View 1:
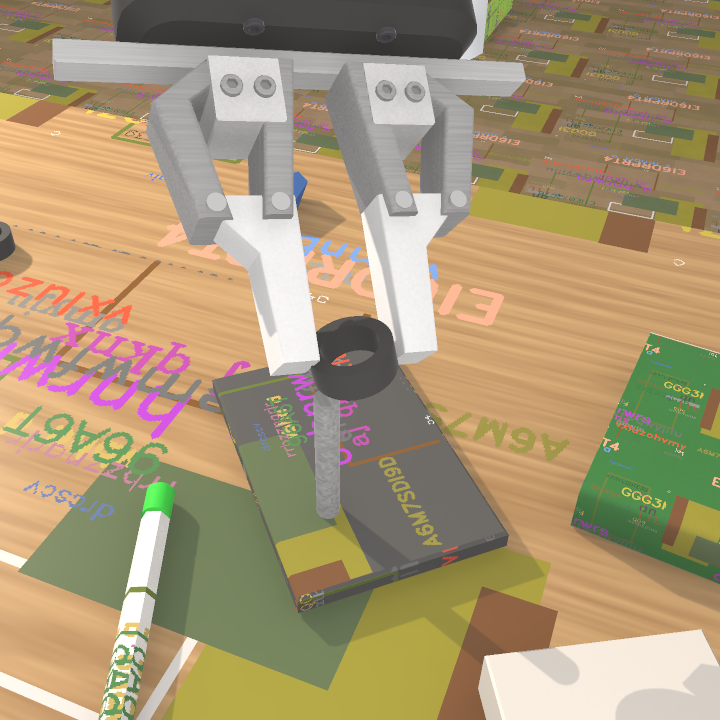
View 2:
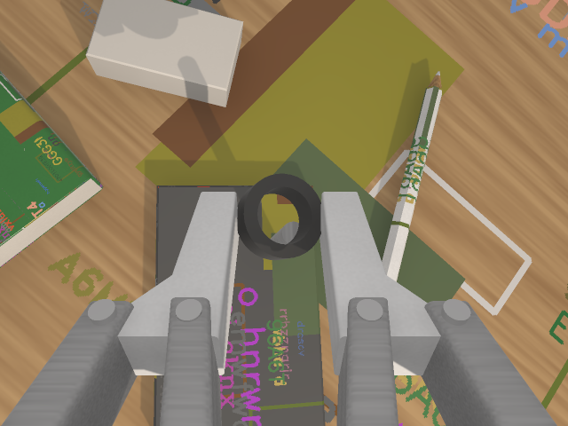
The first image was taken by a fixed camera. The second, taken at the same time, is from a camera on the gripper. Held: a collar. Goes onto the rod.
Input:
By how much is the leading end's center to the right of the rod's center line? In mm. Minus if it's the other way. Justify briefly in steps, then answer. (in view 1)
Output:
Leading end at (355, 370), rod at (326, 397)
Gap along the axis ≈ 8.8 mm
Pushed straight on, it lands at (355, 396)
Its miss has a component of 28.9 px to the right
Scale that way ≈ 3.98 px/mm
Offset = 28.9 / 3.98 = 7.3 mm
So: 7.3

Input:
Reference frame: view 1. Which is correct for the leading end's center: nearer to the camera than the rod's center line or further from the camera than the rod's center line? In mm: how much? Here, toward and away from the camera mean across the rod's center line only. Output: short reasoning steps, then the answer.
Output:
View 1: leading end at (355, 370), rod at (326, 397)
View 2: leading end at (274, 220), rod at (293, 232)
Let g be the gap along the axis, d the offset away from view 1's camera, and s the offset to the right in view 1
s ≈ 7.3 mm
In view 1 it looks 6.5 mm out along the axis: 0.74 g + 0.68 d - 0.02 s = 6.5
In view 2 it looks -2.3 mm out along the axis: 0.23 g - 0.79 d - 0.57 s = -2.3
Solving: g = 8.8 mm, d = 0.2 mm
So: Further, 0.2 mm

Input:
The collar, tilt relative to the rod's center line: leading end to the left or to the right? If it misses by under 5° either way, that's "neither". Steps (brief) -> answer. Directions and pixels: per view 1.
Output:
Leading end at (355, 370)
10 mm back along its center line: (348, 340)
If it were straight, that would be at (356, 338)
The difference has a component of 8.0 px to the left
At about 4.22 px/mm, that's 8.0 / 4.22 = 1.9 mm
Its rear end leans asin(1.9 / 10) = 11° that way, so its leading end points to the right
So: Right
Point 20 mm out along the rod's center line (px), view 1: (325, 335)
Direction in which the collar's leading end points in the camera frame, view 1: [0.18, 0.72, 0.67]
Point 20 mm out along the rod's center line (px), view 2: (309, 221)
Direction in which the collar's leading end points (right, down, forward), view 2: [-0.34, 0.15, 0.93]
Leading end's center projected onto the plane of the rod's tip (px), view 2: (269, 225)
